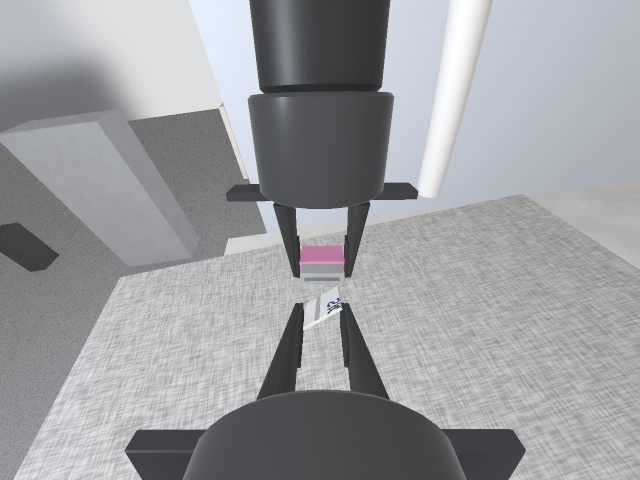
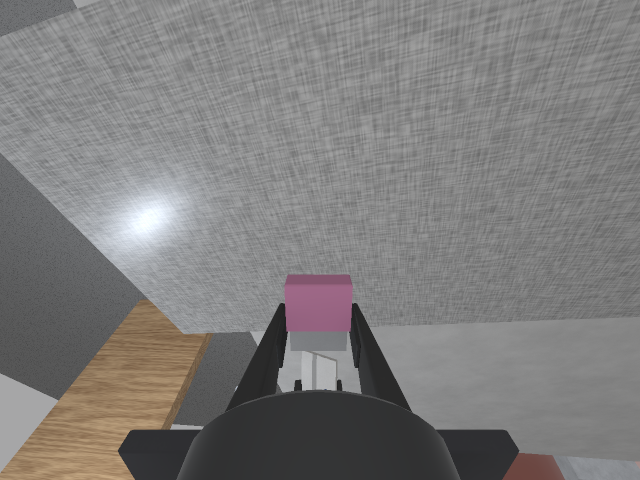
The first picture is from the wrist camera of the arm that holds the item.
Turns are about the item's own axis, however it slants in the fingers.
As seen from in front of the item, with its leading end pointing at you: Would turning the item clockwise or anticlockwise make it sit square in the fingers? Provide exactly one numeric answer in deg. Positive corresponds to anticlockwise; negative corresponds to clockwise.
30
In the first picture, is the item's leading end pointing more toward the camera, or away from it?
Away
